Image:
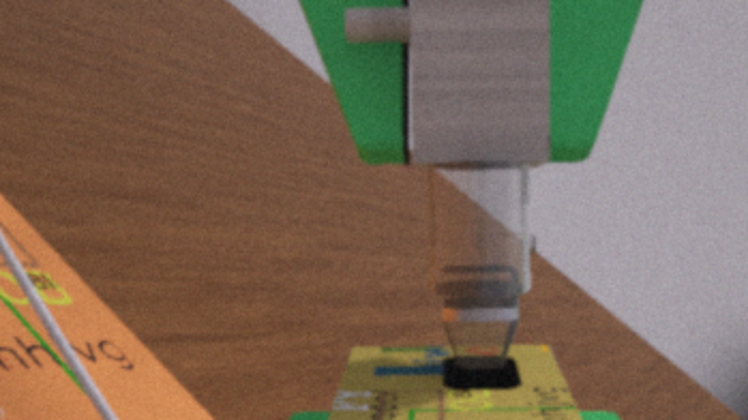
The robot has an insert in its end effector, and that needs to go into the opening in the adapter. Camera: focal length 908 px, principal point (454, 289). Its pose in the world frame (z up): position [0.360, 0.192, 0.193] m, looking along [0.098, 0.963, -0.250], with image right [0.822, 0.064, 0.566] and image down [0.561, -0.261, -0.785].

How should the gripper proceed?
Tilt the insert's back end 7° toward the camera, pivoting on its tip. Shift the insert 1.7 mm toward the camera. Then push it straight in.
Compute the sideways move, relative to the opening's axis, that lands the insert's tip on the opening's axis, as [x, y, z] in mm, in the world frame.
[0.1, -1.7, 0.2]
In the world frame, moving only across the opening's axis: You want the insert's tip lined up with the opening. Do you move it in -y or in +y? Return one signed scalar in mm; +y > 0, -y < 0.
-1.7
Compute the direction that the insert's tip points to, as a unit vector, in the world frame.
[0.58, -0.17, -0.80]
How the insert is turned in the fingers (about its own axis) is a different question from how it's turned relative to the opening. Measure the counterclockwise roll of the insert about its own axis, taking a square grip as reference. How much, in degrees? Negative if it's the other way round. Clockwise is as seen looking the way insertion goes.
0
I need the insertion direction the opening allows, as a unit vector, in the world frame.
[0.58, -0.05, -0.82]
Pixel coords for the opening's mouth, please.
(480, 371)
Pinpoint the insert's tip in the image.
(479, 362)
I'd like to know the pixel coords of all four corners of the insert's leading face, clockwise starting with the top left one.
(456, 357), (499, 356), (503, 368), (458, 368)
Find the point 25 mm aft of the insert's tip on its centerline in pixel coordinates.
(478, 205)
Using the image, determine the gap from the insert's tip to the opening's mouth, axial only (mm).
1.0
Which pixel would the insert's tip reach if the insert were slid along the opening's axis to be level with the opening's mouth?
(479, 368)
